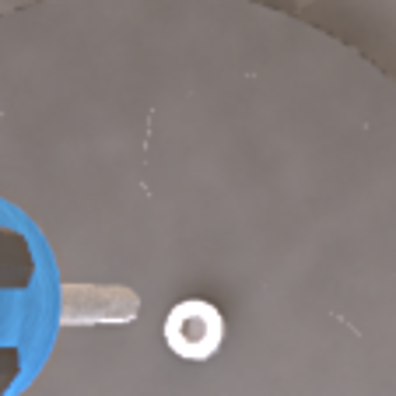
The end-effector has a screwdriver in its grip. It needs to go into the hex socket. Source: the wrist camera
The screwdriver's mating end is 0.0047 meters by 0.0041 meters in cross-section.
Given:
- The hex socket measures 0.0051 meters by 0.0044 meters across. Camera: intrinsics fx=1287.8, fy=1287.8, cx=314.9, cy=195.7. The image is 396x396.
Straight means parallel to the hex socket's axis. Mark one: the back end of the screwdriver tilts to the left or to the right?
left
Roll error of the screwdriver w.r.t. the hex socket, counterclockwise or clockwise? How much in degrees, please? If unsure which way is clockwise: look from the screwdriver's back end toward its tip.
Hard to tell from this view: somewhere between 2 deg clockwise and 26 deg counterclockwise. A closer look or another angle would help.
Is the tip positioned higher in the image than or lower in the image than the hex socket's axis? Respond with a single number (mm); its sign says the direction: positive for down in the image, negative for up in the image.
+0.2
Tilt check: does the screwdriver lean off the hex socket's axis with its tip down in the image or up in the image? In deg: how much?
Up, 6 deg
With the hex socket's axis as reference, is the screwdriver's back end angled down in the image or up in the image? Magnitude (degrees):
Down, 6 deg
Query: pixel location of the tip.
(124, 304)
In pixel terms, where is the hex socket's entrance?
(193, 329)
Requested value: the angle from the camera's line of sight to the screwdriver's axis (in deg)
24 deg
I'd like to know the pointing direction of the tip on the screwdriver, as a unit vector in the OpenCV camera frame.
[0.27, 0.09, 0.96]
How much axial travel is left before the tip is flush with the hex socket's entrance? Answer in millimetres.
Hard to tell from nearly end-on: roughly 31 to 52 mm. A look from the side would settle it.
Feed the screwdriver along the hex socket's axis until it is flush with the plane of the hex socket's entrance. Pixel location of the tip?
(186, 330)
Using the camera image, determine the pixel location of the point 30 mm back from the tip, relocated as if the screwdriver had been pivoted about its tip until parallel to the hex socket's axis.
(51, 273)
